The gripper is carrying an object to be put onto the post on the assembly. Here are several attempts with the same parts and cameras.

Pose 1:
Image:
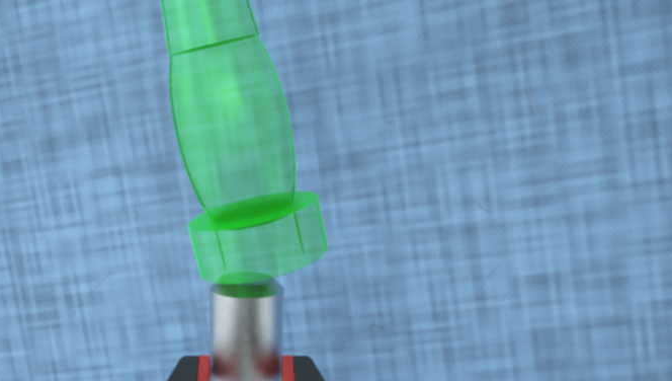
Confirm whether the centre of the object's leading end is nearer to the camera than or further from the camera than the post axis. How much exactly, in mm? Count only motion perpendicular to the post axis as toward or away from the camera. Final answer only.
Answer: 0 mm
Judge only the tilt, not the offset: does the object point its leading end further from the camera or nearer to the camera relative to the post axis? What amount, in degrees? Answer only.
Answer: 3° further
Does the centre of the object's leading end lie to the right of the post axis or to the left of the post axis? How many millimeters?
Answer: 3 mm right

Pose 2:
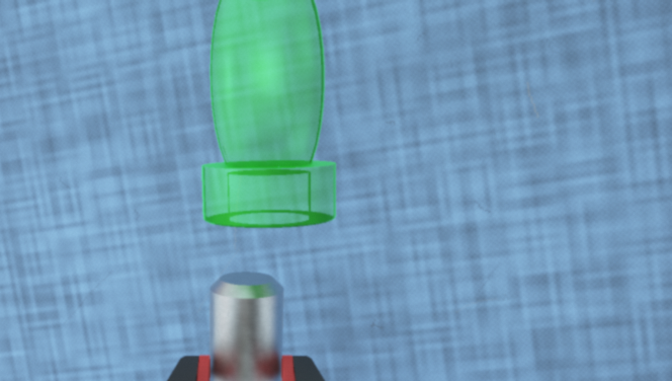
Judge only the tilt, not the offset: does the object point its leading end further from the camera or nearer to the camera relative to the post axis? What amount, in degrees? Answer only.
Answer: 1° nearer
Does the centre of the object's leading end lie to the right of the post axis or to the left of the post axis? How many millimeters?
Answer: 4 mm right

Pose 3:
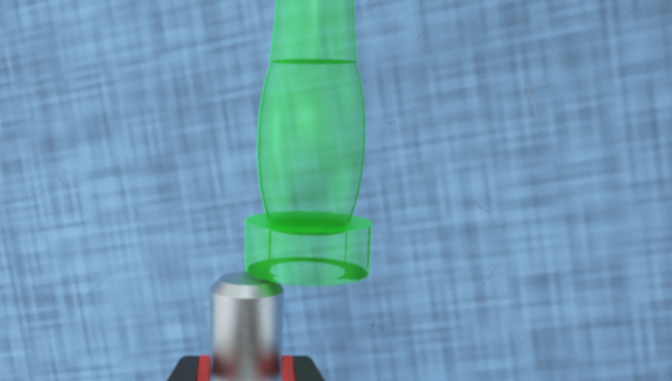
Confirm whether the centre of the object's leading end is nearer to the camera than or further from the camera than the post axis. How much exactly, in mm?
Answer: 7 mm further
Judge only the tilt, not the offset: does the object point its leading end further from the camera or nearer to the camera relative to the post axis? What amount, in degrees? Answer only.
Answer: 0°
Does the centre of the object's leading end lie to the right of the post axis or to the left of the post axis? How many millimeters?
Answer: 12 mm right

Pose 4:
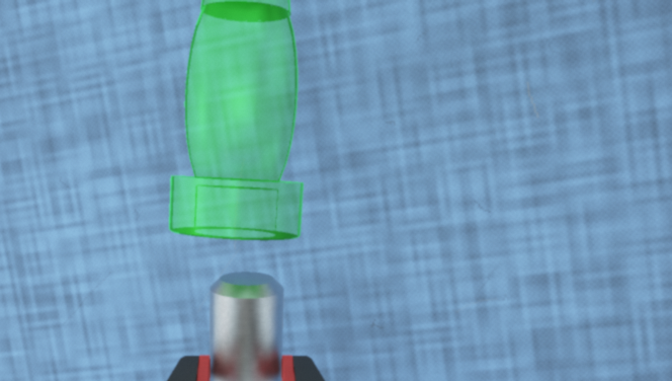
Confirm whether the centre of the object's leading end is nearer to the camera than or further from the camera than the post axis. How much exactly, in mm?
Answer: 0 mm
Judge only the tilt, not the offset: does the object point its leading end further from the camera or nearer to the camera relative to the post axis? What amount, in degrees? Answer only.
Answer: 5° nearer
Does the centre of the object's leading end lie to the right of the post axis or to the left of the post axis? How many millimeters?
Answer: 2 mm left

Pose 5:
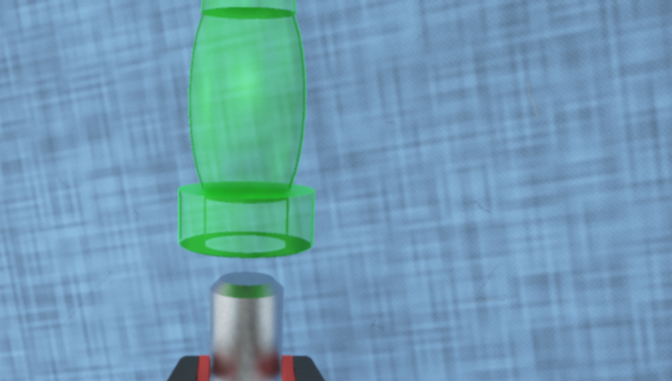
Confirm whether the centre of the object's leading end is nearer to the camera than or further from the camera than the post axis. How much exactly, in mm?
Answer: 4 mm nearer
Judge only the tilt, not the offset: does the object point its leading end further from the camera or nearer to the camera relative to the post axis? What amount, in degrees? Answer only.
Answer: 0°
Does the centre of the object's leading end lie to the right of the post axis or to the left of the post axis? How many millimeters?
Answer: 0 mm

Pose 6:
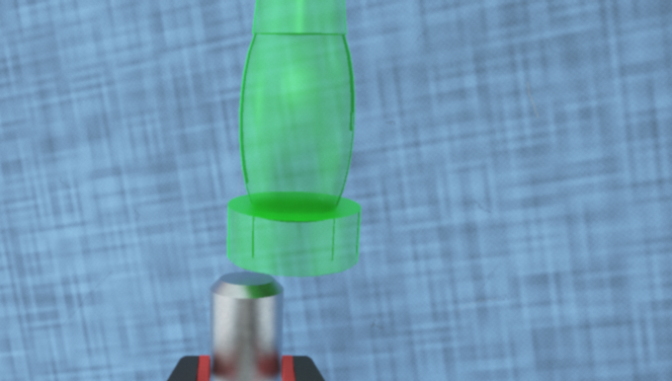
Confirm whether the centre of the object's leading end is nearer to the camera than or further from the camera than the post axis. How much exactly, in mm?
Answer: 0 mm
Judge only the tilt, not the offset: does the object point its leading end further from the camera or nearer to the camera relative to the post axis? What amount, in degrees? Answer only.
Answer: 4° further
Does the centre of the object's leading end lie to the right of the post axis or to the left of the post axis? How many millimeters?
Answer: 9 mm right

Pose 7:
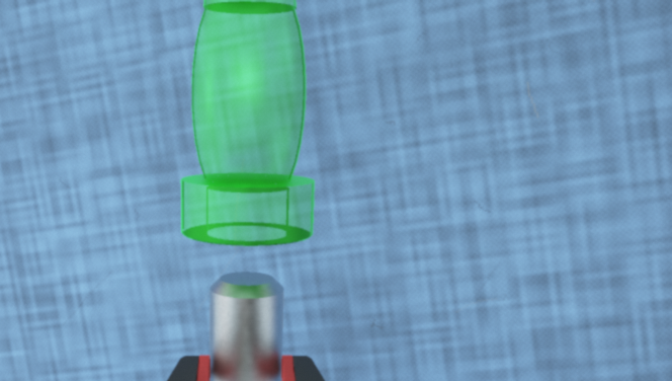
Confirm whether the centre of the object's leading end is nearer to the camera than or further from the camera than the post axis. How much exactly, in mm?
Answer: 0 mm
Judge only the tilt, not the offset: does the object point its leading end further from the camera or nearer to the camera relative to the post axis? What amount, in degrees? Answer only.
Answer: 0°
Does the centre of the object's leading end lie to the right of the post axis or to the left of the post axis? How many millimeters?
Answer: 0 mm

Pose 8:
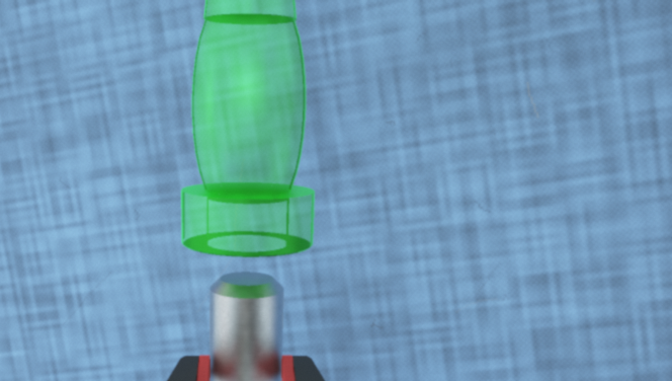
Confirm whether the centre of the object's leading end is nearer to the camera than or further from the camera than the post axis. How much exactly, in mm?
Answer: 0 mm
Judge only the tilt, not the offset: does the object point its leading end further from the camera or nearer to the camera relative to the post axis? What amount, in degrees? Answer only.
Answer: 0°
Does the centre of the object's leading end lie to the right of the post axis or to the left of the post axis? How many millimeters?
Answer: 0 mm
